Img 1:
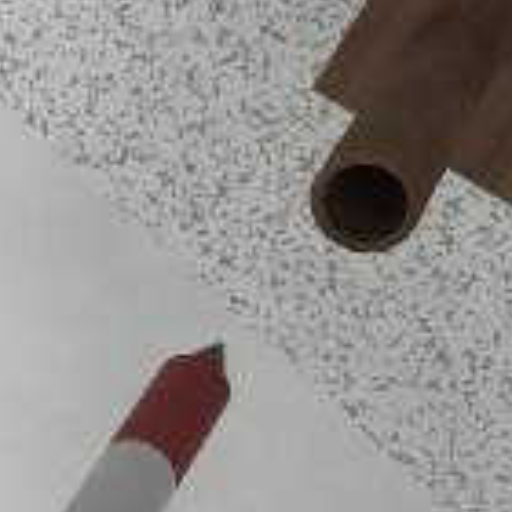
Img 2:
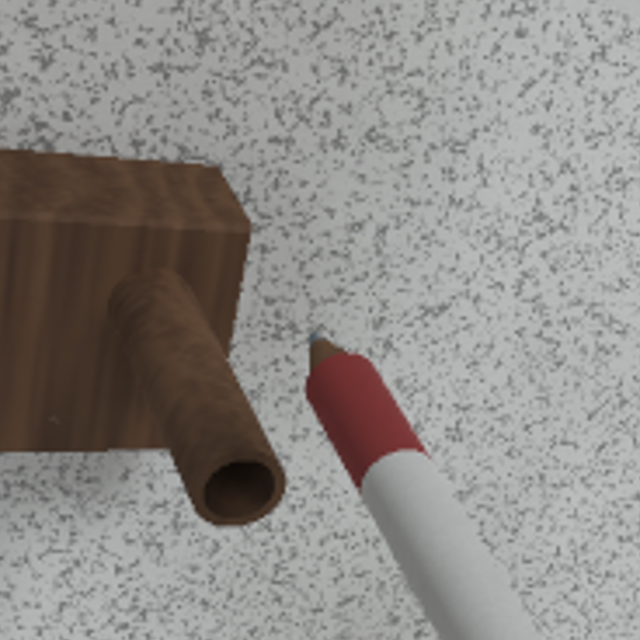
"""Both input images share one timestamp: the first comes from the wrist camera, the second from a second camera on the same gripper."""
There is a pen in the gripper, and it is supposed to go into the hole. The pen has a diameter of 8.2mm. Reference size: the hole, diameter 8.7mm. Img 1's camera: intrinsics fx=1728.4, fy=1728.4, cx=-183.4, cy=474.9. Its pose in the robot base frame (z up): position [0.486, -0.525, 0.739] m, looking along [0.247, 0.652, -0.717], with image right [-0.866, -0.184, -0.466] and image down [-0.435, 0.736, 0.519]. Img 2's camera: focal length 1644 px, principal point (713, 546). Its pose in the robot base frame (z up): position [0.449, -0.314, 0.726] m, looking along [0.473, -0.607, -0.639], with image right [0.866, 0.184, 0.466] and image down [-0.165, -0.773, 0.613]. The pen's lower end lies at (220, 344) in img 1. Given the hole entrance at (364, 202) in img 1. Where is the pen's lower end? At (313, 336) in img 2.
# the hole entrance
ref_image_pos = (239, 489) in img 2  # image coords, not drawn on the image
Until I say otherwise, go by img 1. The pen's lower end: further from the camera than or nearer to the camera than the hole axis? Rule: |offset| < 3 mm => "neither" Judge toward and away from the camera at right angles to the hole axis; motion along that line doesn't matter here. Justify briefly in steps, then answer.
Img 1: leading end at (220, 344), hole at (364, 202)
Img 2: leading end at (313, 336), hole at (239, 489)
Let g be the gap along the axis, d the offset away from img 1's camera, and s the offset to the right in img 1
s ≈ -5.1 mm
In img 1 it looks 20.8 mm out along the axis: 0.45 g + 0.89 d + 0.03 s = 20.8
In img 2 it looks -12.6 mm out along the axis: 0.65 g - 0.68 d - 0.34 s = -12.6
Solving: g = 1.7 mm, d = 22.7 mm
Answer: Further
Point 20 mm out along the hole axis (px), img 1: (315, 287)
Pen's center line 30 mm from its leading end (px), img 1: (131, 483)
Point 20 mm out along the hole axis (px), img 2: (289, 594)
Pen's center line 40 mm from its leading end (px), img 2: (439, 551)
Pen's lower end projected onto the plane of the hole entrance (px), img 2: (308, 328)
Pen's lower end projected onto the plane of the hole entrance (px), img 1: (225, 337)
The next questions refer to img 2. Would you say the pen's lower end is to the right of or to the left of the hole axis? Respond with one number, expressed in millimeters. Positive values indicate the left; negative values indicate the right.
-15.7
